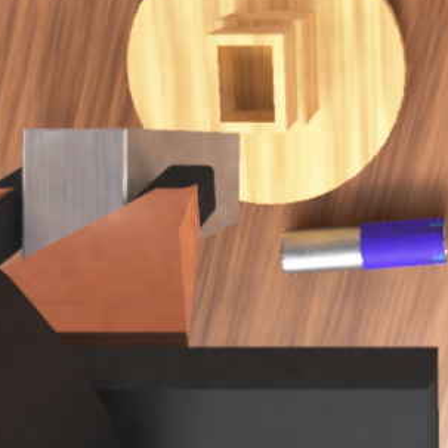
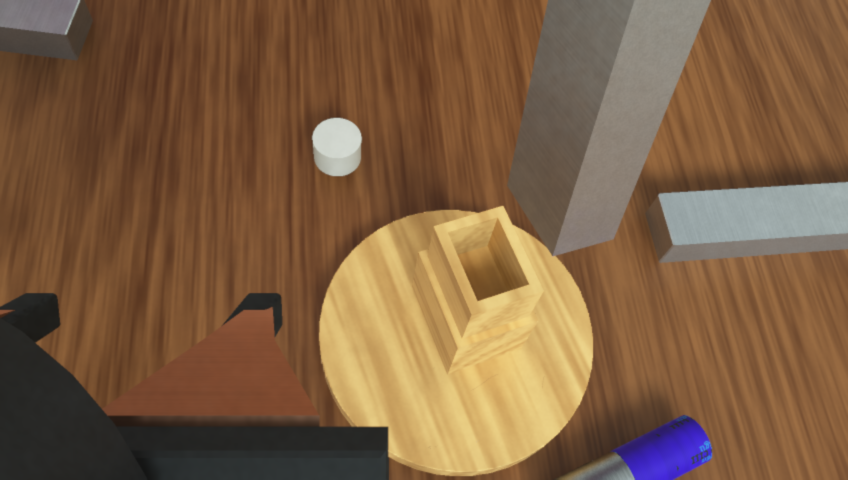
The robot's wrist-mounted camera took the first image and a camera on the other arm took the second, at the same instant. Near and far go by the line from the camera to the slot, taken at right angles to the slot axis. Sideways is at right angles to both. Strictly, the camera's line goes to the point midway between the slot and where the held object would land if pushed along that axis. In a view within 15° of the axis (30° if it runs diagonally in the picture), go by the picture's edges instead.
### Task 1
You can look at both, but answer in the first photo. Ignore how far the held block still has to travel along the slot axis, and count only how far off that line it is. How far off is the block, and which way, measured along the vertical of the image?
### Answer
13.0 mm toward the bottom
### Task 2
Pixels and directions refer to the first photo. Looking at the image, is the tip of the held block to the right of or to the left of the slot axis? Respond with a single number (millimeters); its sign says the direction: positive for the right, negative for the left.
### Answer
1.6
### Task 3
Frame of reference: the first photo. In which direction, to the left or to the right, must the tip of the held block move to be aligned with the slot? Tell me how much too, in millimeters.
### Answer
Left, 1.6 mm
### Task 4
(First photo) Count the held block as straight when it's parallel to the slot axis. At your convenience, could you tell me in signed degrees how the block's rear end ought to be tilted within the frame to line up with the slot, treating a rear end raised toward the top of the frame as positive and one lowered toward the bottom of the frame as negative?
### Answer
-13°
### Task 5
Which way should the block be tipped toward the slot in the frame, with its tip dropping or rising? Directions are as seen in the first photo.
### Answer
rising
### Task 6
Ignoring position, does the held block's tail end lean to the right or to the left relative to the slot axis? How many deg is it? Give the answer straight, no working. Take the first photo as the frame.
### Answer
Right, 4°
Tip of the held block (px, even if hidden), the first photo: (209, 177)
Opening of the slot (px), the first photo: (246, 84)
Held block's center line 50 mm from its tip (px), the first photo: (151, 188)
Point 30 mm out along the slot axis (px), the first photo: (216, 105)
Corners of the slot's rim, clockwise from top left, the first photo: (216, 45), (272, 45), (275, 122), (220, 122)
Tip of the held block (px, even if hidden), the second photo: (558, 213)
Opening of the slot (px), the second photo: (487, 258)
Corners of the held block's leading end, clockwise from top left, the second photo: (509, 187), (563, 174), (610, 239), (552, 255)
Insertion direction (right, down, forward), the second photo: [-0.09, 0.45, 0.89]
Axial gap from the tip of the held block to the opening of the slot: 45.1 mm
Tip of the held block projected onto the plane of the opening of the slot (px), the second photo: (514, 300)
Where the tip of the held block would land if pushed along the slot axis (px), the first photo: (254, 132)
